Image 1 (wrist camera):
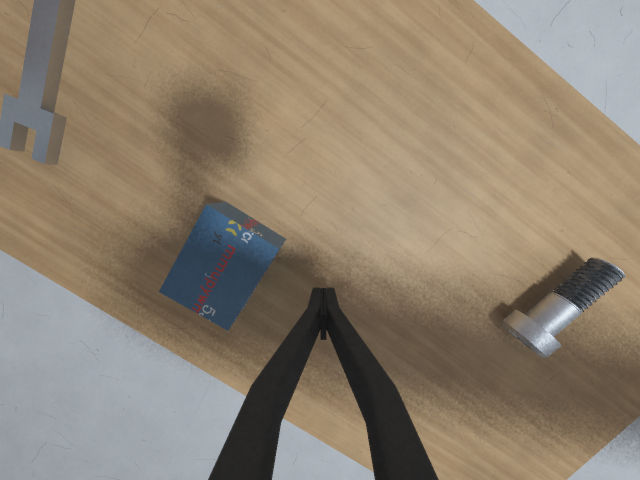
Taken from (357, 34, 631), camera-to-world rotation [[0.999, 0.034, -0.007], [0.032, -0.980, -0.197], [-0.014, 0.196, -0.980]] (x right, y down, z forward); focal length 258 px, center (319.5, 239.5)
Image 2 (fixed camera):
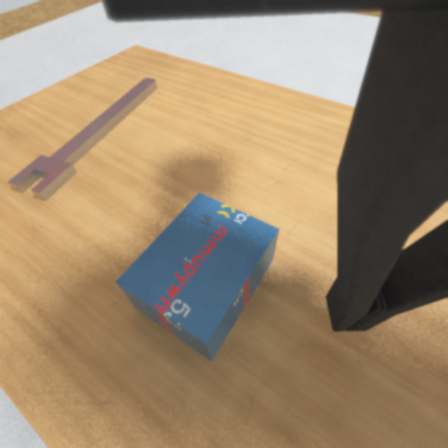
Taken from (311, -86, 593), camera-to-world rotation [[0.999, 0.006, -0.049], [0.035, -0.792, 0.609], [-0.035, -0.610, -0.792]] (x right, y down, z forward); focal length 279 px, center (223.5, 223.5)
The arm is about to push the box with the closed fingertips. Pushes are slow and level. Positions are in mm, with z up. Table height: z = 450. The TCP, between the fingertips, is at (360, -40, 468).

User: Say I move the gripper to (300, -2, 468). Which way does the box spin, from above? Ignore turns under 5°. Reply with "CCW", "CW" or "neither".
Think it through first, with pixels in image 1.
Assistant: The push goes from (323, 298) to (232, 241).
In image 1, it goes mostly left.
The center of mass is at (226, 263).
The push's line passes above the center of mass.
Pushing left, above the center of mass, turns it counterclockwise.
Answer: CCW
